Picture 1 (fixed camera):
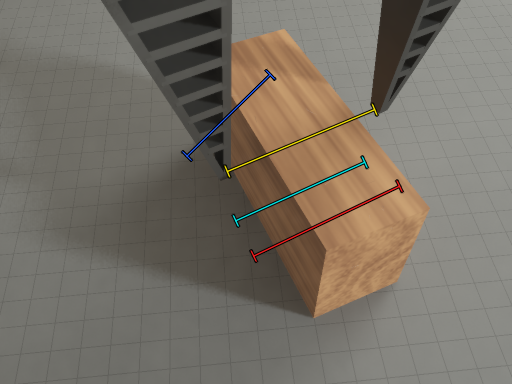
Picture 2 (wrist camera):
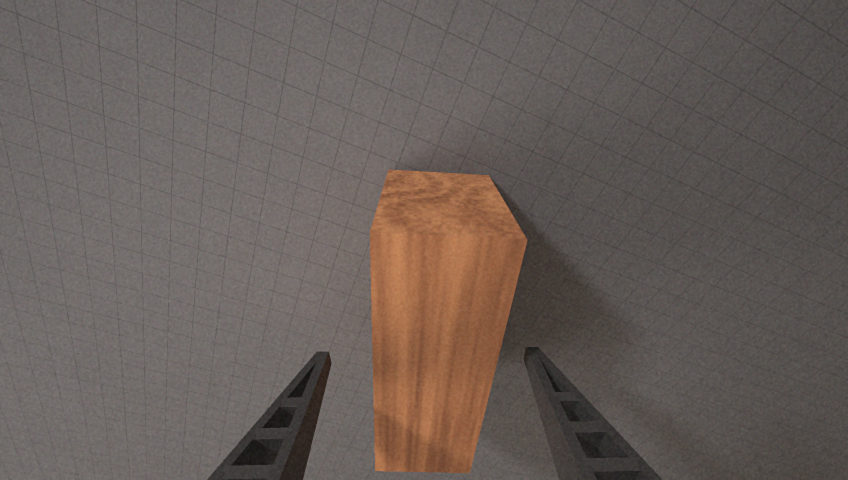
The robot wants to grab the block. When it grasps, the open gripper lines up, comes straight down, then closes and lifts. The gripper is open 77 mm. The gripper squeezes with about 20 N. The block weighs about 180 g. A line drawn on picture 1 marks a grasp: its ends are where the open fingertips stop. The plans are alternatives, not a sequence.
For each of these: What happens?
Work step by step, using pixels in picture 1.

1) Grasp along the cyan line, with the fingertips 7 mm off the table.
Open fingertips: (235, 220) and (364, 162)
Way in: clear.
The fingers overlap it by 51 mm from their tips.
Width at the pads: 43 mm
Once gripped, the pads press on it head-on.
Weight: about 180 g
Center of mass: (297, 163), 1 mm horizontally from the middle of where it's gripped
The pads can hold that.
Answer: It's held firmly, and lifts cleanly.

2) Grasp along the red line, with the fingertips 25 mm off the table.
Open fingertips: (253, 256) and (399, 186)
Way in: clear.
The fingers overlap it by 33 mm from their tips.
Width at the pads: 44 mm
Once gripped, the pads press on it about 5° from head-on.
Weight: about 180 g
Center of mass: (297, 163), 32 mm horizontally from the middle of where it's gripped
The pads can hold that.
Answer: It's held firmly, and lifts cleanly.

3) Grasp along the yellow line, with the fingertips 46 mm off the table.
Open fingertips: (227, 171) and (374, 109)
Way in: clear.
The fingers overlap it by 12 mm from their tips.
Width at the pads: 43 mm
Once gripped, the pads press on it about 5° from head-on.
Weight: about 180 g
Center of mass: (297, 163), 1 mm horizontally from the middle of where it's gripped
The pads can hold that.
Answer: It's held firmly, and lifts cleanly.
